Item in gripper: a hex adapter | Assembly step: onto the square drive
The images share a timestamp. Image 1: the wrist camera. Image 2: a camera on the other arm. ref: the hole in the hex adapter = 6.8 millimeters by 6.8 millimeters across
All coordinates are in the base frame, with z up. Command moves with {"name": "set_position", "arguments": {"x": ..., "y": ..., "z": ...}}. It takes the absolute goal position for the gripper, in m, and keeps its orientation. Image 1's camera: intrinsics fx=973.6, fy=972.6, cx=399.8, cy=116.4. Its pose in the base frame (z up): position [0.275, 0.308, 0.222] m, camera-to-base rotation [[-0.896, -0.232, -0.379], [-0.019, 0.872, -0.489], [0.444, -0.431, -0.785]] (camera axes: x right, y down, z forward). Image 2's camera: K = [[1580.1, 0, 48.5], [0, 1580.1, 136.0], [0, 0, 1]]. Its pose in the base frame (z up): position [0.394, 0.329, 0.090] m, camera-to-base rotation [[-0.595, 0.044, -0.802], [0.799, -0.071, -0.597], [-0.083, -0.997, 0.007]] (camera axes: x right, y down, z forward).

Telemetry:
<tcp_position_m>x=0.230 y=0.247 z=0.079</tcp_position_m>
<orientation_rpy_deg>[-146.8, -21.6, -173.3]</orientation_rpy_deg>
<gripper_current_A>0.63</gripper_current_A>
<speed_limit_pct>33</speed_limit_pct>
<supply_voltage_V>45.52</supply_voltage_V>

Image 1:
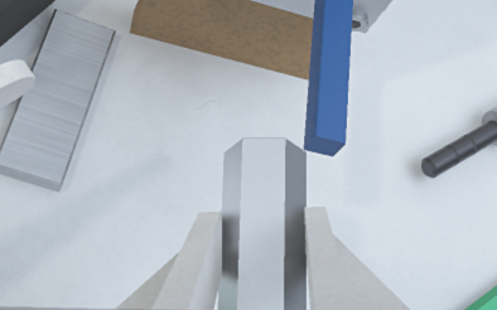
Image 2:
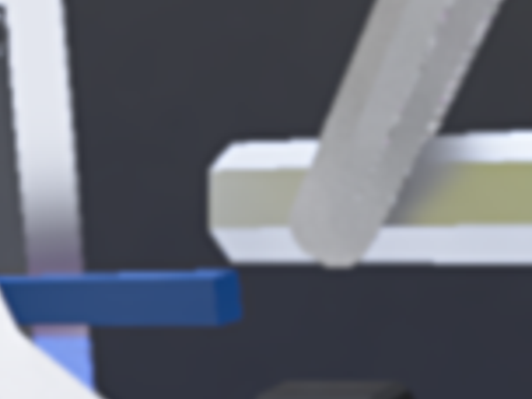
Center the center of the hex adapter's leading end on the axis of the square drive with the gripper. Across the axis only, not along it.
{"name": "set_position", "arguments": {"x": 0.215, "y": 0.247, "z": 0.066}}
